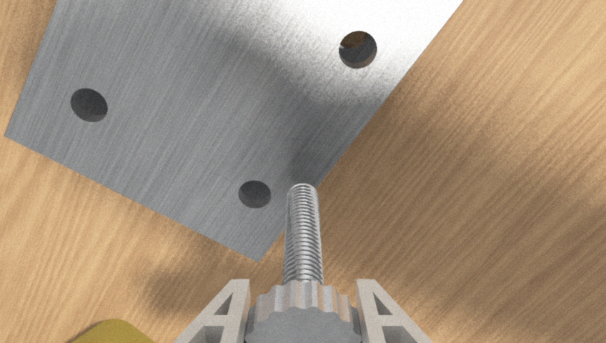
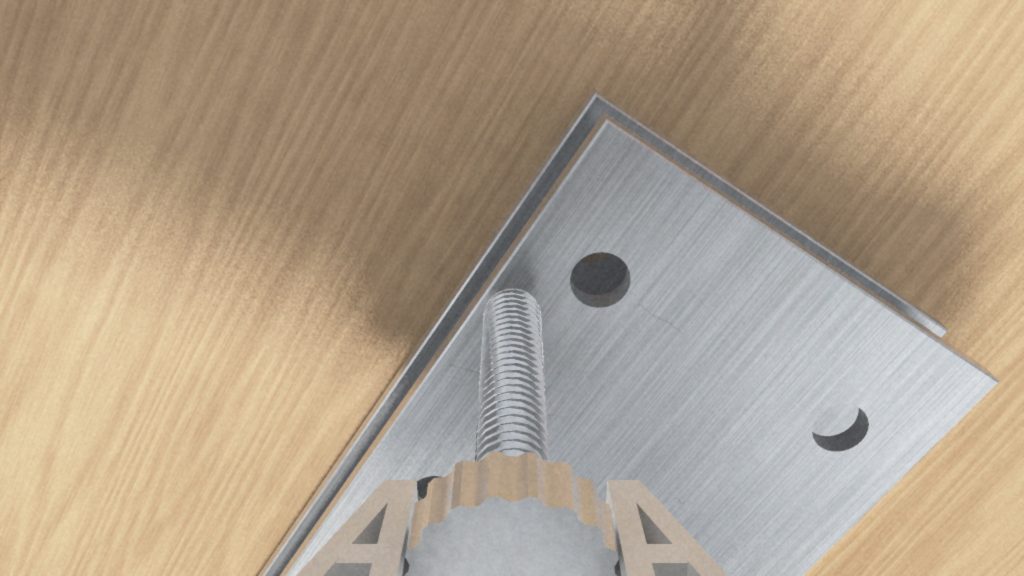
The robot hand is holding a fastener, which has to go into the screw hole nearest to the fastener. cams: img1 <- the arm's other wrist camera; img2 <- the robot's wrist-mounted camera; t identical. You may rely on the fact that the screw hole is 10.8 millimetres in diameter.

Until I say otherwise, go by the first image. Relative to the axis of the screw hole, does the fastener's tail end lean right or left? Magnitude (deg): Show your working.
Leading end at (302, 196)
50 mm back along its center line: (303, 308)
If it were straight, that would be at (302, 316)
The difference has a component of 0.6 px left
At about 4.51 px/mm, that's 0.6 / 4.51 = 0.1 mm
Its tail end leans asin(0.1 / 50) = 0° that way
So: 0 deg

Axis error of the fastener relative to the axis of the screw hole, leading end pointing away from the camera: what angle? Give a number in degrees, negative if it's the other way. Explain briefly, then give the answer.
Leading end at (302, 196)
50 mm back along its center line: (303, 308)
If it were straight, that would be at (302, 316)
The difference has a component of 7.3 px towards the camera
At about 3.32 px/mm, that's 7.3 / 3.32 = 2.2 mm
Its tail end leans asin(2.2 / 50) = 3° that way, so its leading end points away from the camera
So: 3

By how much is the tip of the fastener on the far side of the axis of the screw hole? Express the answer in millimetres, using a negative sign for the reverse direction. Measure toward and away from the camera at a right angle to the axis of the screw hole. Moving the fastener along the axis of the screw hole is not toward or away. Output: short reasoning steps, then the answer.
The first image: leading end at (302, 196), screw hole at (254, 194)
The second image: leading end at (512, 312), screw hole at (600, 280)
Let g be the gap along the axis, d the offset away from the first image's camera, and s the offset to the right in the first image
s ≈ 15.2 mm
In the first image it looks -1.8 mm out along the axis: 0.54 g + 0.84 d - 0.07 s = -1.8
In the second image it looks 2.0 mm out along the axis: 0.41 g - 0.86 d - 0.31 s = 2.0
Solving: g = 6.2 mm, d = -4.9 mm
So: -4.9

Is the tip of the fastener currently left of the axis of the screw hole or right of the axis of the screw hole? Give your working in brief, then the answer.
Leading end at (302, 196), screw hole at (254, 194)
Gap along the axis ≈ 6.2 mm
Pushed straight in, it lands at (302, 185)
Its miss has a component of 47.1 px right
Scale that way ≈ 3.09 px/mm
Offset = 47.1 / 3.09 = 15.2 mm
So: Right
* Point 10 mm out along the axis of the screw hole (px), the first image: (252, 211)
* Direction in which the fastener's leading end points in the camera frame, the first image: [0.00, -0.45, 0.89]
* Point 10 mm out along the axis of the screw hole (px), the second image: (605, 304)
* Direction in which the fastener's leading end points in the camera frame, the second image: [0.00, -0.45, 0.89]
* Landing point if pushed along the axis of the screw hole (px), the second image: (512, 297)
